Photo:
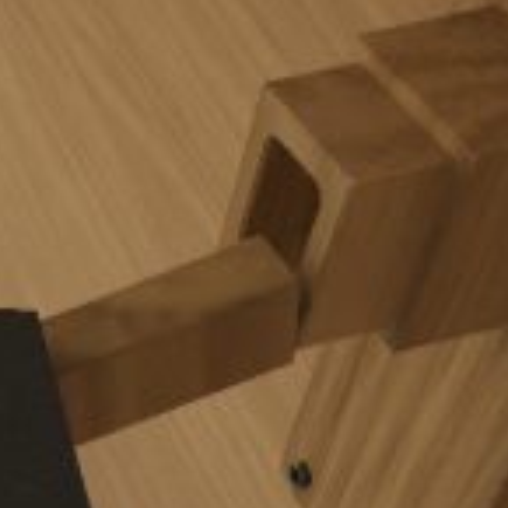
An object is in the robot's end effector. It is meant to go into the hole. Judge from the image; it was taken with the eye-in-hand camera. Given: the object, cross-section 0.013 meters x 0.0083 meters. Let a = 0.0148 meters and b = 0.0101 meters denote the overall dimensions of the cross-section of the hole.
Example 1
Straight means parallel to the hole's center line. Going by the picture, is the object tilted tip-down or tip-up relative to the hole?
tip-up
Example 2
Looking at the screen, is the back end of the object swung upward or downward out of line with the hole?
downward
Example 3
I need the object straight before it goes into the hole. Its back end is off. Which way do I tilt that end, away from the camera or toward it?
Toward the camera.
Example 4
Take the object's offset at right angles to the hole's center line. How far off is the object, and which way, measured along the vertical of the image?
8.2 mm toward the bottom
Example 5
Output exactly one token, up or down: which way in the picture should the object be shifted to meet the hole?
up
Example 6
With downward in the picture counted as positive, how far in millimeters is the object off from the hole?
+8.2 mm
